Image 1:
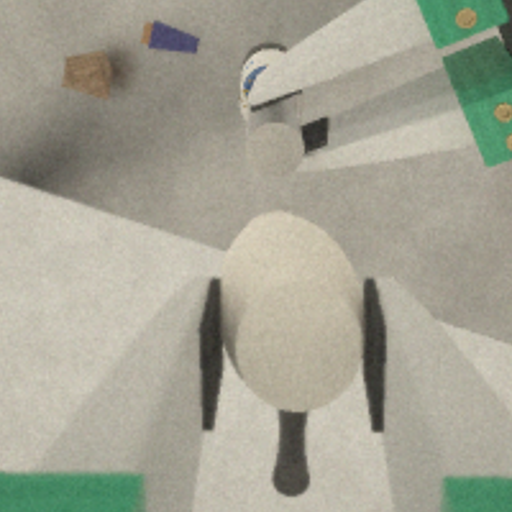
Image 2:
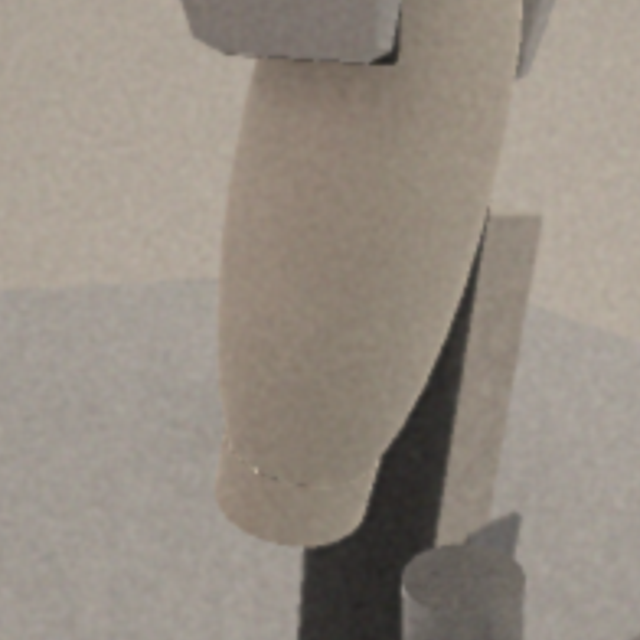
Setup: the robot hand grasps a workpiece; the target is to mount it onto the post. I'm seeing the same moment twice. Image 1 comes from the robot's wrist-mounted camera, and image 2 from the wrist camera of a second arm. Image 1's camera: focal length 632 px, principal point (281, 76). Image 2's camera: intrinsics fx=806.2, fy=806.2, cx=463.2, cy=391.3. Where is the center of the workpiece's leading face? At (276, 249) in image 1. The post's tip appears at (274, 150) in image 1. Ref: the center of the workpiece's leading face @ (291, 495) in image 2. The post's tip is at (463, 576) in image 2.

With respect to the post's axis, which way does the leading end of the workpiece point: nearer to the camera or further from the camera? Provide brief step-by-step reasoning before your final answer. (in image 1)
Leading end at (276, 249)
50 mm back along its center line: (291, 312)
If it were straight, that would be at (283, 404)
The difference has a component of 80.4 px nearer to the camera
At about 4.95 px/mm, that's 80.4 / 4.95 = 16.2 mm
Its tail end leans asin(16.2 / 50) = 19° that way, so its leading end points further from the camera
Final answer: Further
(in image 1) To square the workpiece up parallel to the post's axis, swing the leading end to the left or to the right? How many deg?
Right, 2°
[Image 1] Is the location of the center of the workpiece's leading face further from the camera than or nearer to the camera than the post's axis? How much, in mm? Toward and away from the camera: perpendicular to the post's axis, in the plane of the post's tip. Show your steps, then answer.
Image 1: leading end at (276, 249), post at (274, 150)
Image 2: leading end at (291, 495), post at (463, 576)
Let g be the gap along the axis, d the offset away from image 1's camera, and s the offset to the right in image 1
s ≈ -1.0 mm
In image 1 it looks 24.4 mm out along the axis: 0.38 g + 0.93 d + 0.01 s = 24.4
In image 2 it looks 10.0 mm out along the axis: 0.83 g + 0.22 d - 0.51 s = 10.0
Solving: g = 5.0 mm, d = 24.2 mm
Final answer: Further, 24.2 mm
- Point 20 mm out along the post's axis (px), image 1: (277, 185)
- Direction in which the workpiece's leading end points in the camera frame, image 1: [-0.06, 0.06, 1.00]
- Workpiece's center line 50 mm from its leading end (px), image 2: (382, 103)
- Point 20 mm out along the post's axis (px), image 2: (463, 419)
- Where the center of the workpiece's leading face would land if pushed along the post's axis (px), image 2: (294, 531)
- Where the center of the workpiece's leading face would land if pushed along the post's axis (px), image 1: (275, 239)
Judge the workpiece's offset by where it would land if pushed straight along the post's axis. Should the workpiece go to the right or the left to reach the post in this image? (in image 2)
The right
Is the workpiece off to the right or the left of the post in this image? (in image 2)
The left
